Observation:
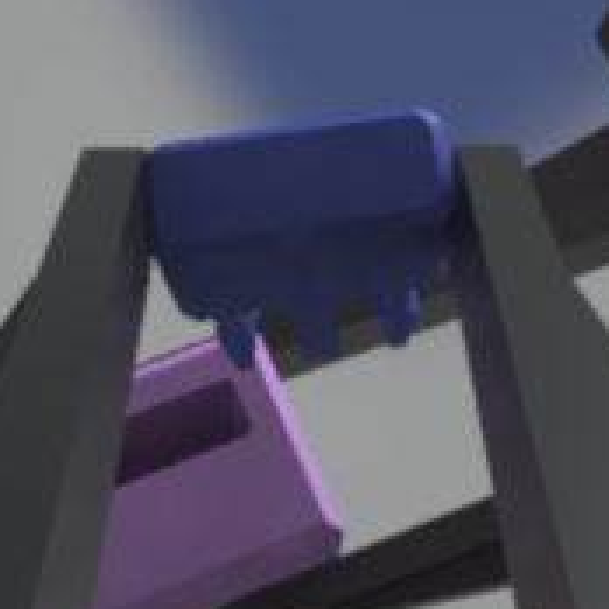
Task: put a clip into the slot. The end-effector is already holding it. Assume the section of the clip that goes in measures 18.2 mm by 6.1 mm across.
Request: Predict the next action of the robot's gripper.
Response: Swing the clip's back end 5° to the right and 5° further from the camera, pivoting on its tip. Twist it 15° anticlockwise, as seen from its back end. Move the clip 16.1 mm to the left and 6.2 mm nearer to the camera. Then push it straight in.
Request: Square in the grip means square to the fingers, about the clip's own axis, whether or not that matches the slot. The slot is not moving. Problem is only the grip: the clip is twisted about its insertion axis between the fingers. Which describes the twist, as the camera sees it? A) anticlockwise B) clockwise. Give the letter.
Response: A
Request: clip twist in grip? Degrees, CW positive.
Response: -7°
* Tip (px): (318, 328)
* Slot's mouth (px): (158, 437)
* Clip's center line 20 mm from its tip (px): (308, 263)
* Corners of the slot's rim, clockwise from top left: (60, 442), (231, 375), (255, 432), (82, 502)
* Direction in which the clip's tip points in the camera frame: [0.06, 0.35, 0.93]
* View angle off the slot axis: 17°
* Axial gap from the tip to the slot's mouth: 13.2 mm
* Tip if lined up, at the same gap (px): (150, 396)
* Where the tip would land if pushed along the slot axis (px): (313, 373)
